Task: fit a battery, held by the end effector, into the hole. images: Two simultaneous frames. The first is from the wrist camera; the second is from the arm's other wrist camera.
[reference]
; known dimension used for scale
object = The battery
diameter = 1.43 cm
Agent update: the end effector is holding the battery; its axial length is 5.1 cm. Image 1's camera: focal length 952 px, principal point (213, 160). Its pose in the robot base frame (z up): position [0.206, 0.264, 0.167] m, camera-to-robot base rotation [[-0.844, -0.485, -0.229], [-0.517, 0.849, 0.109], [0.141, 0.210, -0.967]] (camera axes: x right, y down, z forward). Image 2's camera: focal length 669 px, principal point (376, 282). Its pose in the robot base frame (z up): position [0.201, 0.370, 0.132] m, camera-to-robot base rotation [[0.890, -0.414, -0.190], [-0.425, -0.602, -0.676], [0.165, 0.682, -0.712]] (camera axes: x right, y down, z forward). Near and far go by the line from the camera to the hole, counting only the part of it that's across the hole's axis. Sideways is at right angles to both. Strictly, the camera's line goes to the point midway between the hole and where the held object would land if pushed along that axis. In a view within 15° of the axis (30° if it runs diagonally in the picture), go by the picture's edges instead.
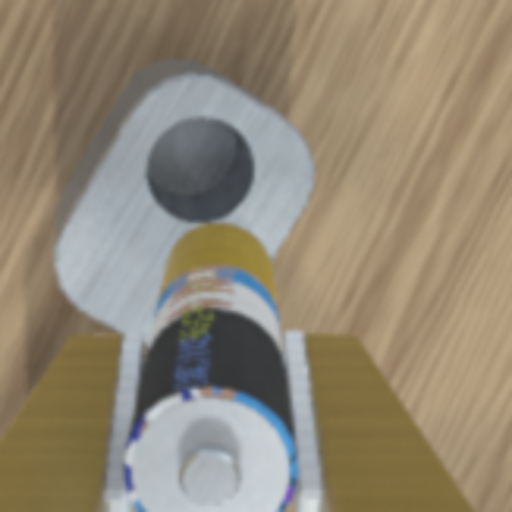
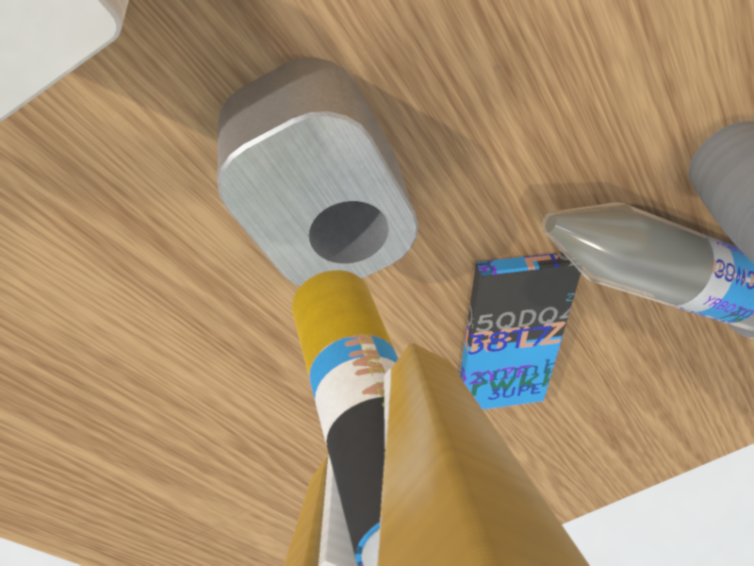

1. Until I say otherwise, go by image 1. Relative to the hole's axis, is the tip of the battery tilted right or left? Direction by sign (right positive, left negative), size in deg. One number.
8.1
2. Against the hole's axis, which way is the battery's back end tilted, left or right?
Left
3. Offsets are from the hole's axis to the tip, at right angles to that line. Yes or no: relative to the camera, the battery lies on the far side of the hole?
Yes
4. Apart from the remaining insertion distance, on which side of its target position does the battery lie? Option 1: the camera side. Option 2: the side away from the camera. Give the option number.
2
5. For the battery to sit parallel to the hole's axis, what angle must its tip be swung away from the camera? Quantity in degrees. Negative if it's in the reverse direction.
-4.3
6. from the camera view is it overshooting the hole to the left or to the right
to the left
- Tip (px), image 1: (218, 273)
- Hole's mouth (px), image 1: (201, 170)
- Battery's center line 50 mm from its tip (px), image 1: (210, 471)
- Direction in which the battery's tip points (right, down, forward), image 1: [0.02, -0.21, 0.98]
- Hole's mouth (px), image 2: (349, 233)
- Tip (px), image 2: (331, 301)
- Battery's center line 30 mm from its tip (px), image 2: (372, 424)
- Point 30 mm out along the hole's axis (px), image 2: (371, 338)
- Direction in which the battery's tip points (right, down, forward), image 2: [-0.25, -0.57, 0.78]
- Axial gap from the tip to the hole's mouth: 2.5 cm
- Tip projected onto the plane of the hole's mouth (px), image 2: (317, 217)
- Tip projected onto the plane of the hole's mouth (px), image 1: (195, 222)
